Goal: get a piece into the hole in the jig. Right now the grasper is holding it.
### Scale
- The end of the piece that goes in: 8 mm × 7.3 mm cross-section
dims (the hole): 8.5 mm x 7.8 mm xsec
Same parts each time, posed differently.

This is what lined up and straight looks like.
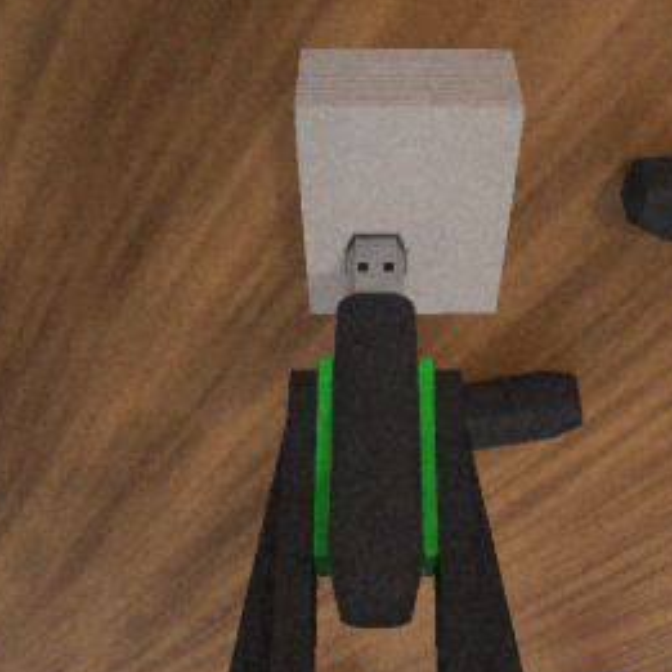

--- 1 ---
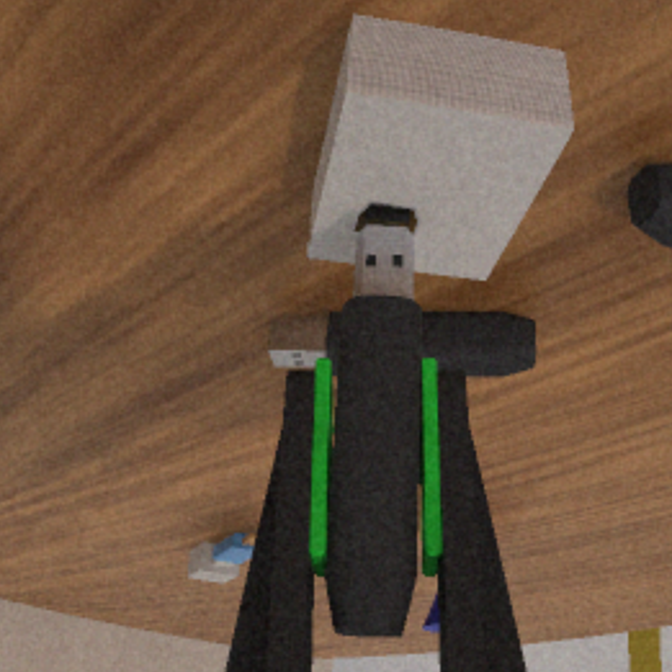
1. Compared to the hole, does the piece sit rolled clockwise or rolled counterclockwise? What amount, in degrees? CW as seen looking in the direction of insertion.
counterclockwise, 11°

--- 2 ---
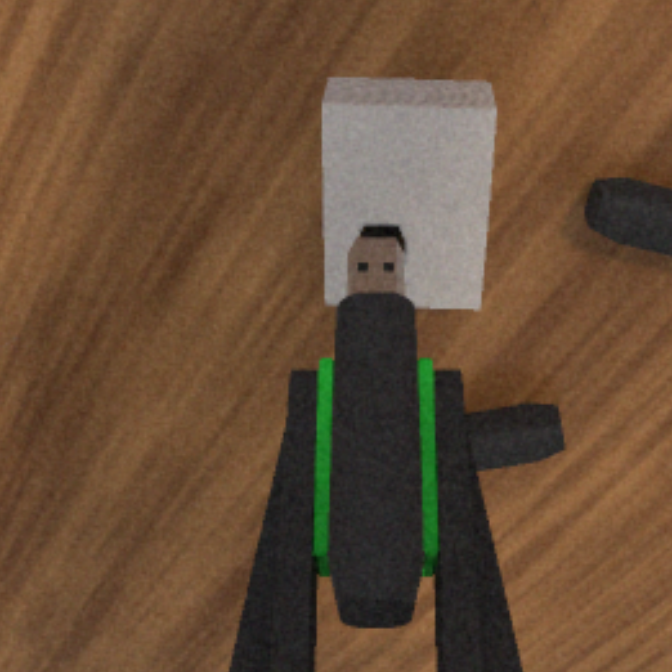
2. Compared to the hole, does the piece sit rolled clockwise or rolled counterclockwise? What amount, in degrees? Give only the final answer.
0°

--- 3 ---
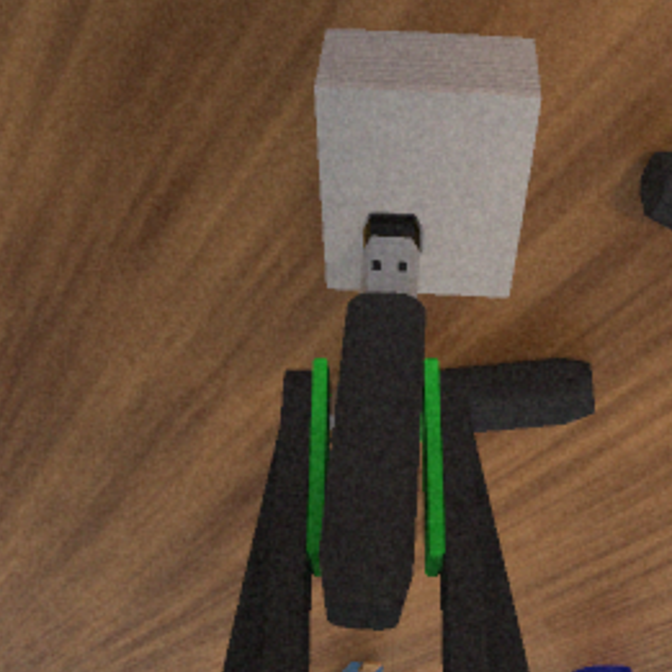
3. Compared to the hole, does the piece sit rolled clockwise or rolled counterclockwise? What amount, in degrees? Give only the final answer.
0°

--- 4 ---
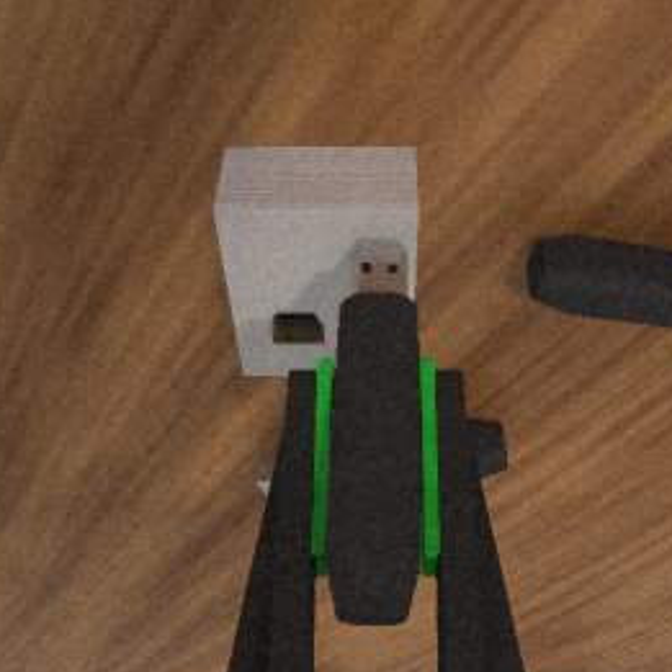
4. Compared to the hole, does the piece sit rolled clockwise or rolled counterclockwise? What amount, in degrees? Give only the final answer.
0°

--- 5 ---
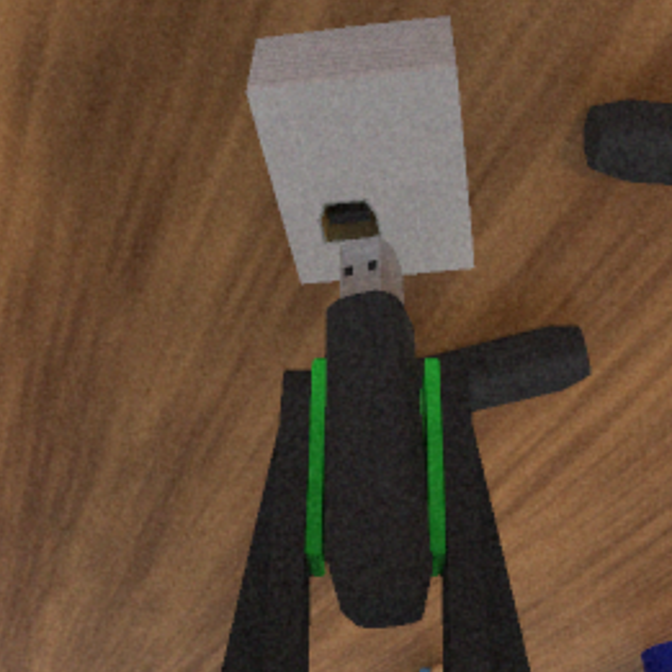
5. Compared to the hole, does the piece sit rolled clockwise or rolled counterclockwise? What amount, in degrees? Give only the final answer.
counterclockwise, 10°

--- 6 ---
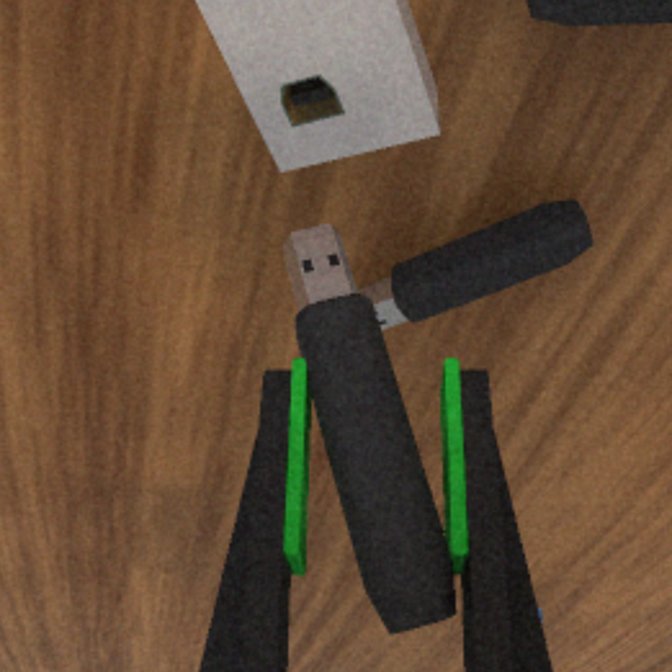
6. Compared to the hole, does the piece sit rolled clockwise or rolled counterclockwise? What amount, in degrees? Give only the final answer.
clockwise, 17°

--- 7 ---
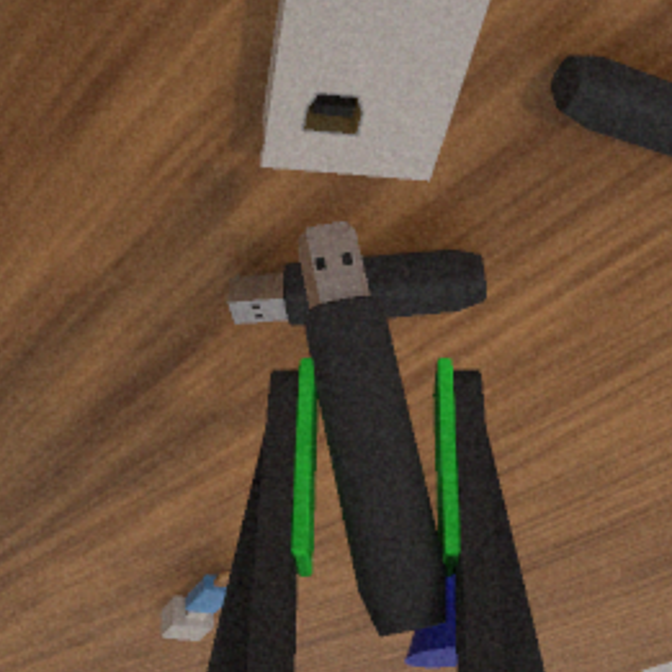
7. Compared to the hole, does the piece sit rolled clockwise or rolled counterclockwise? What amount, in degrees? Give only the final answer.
counterclockwise, 11°
